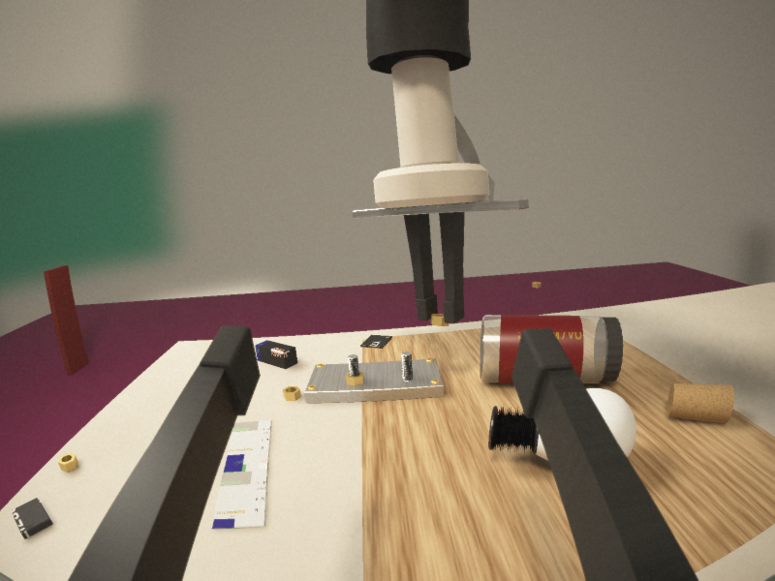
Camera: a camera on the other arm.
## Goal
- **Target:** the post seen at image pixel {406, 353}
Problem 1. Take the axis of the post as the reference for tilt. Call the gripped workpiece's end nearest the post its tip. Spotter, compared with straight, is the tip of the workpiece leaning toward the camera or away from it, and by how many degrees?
Toward the camera, 6.7°
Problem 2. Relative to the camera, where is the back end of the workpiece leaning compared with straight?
Away from the camera
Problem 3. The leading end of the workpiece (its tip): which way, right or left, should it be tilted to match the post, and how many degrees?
Right, 7.9°
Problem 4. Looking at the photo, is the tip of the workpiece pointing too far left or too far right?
It's pointing too far left.
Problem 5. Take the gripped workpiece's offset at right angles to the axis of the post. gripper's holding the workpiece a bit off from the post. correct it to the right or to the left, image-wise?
to the left
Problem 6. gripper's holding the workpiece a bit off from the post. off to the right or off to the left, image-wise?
to the right
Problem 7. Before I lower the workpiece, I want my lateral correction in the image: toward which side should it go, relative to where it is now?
The left.
